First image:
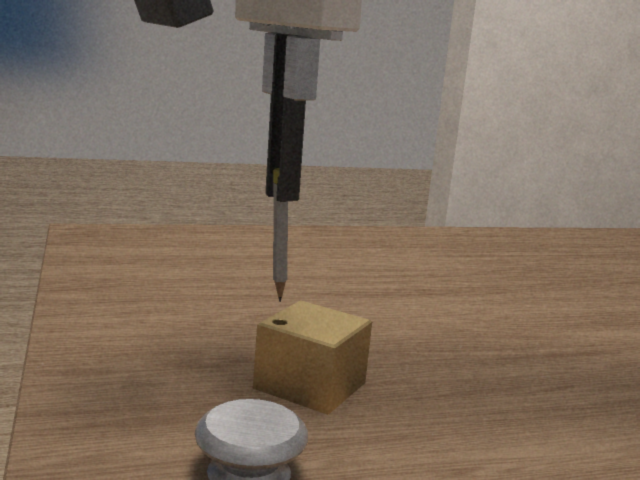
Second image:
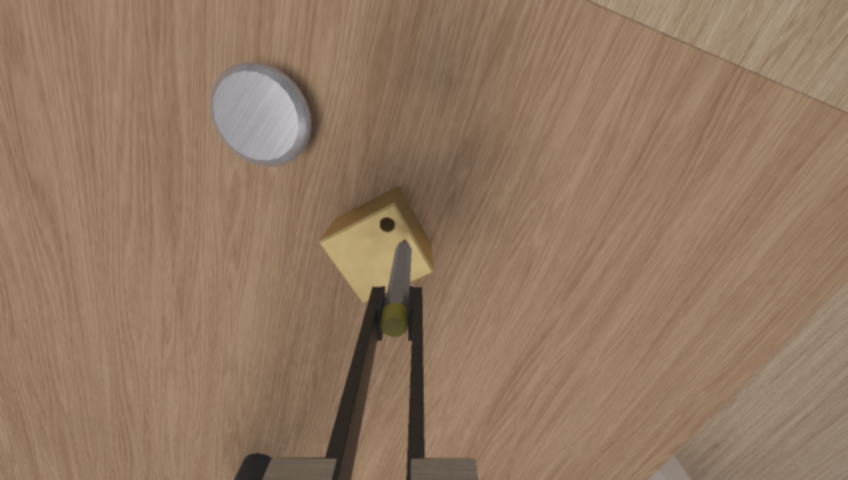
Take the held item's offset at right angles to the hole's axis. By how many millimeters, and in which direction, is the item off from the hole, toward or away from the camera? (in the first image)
14.7 mm away from the camera
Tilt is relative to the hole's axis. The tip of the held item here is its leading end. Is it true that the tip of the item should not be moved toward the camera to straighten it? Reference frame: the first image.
No
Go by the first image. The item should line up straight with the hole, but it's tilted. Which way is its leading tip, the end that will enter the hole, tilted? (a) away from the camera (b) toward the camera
a
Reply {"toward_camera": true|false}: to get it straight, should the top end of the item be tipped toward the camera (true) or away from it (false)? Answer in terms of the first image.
{"toward_camera": false}
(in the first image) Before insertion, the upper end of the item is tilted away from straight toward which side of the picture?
Left
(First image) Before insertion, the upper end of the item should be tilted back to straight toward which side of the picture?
Right
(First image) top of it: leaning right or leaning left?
left
